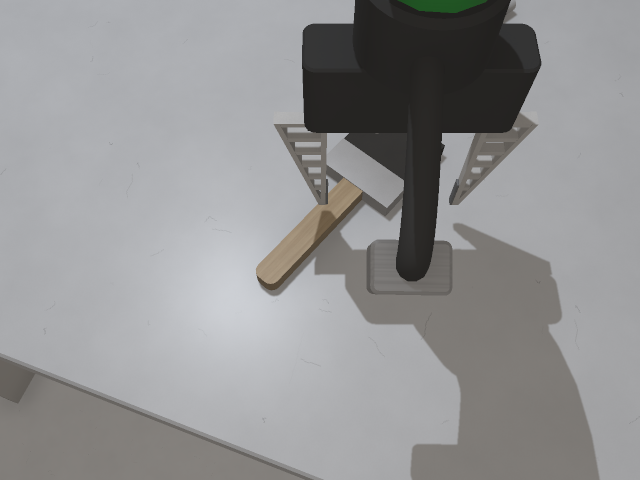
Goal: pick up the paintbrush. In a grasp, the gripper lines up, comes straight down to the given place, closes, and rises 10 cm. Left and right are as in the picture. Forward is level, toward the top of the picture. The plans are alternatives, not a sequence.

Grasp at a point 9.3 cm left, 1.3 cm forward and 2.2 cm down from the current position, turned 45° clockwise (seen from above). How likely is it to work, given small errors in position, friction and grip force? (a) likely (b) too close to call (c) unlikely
c

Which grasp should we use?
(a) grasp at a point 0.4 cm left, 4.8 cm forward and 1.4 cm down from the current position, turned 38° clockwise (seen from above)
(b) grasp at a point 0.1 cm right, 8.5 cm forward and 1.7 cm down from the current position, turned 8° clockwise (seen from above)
(a)

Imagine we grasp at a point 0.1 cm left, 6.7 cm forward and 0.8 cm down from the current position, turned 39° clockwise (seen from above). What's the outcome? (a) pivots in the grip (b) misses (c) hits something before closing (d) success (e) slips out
b

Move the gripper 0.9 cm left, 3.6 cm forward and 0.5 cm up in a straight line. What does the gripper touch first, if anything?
Nothing

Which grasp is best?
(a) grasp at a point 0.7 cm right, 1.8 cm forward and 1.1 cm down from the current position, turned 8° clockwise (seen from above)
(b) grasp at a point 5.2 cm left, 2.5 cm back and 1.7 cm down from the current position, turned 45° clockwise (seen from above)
(b)

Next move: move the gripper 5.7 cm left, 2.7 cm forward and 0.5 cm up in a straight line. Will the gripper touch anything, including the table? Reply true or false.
false

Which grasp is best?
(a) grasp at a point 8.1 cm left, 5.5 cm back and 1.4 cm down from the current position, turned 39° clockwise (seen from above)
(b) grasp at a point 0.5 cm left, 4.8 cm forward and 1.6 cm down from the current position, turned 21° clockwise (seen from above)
(b)

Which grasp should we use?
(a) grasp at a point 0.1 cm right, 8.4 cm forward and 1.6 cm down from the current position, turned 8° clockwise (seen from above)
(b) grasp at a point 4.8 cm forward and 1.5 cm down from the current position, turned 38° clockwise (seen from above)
(b)
